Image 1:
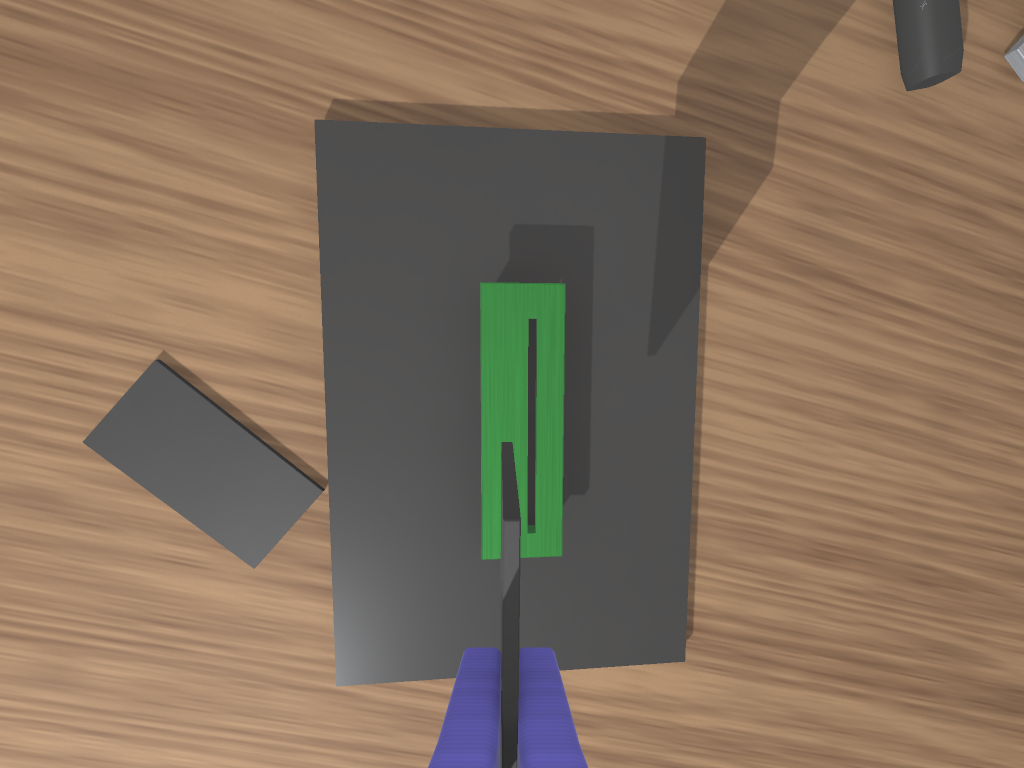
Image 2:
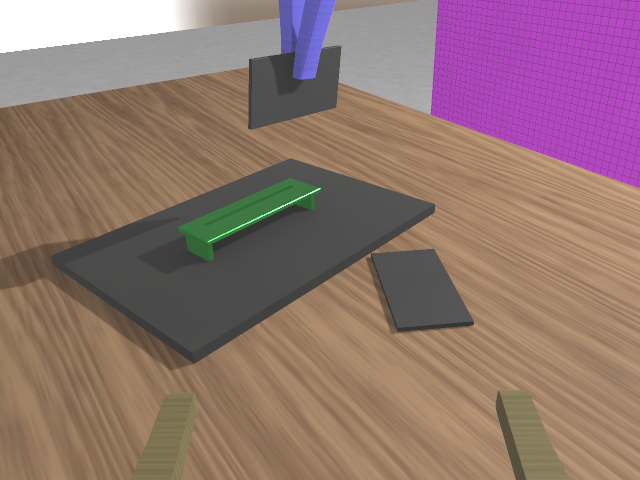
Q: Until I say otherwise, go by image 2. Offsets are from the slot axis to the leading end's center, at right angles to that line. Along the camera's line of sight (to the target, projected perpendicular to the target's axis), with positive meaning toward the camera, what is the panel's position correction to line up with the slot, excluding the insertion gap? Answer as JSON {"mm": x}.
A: {"mm": 9}
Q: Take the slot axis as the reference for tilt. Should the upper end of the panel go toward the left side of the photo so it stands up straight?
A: Yes
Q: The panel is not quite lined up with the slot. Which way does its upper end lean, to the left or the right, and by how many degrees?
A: To the right, 5°
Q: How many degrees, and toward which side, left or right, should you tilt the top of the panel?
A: 5 degrees, left
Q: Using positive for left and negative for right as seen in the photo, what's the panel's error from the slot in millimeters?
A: -28 mm
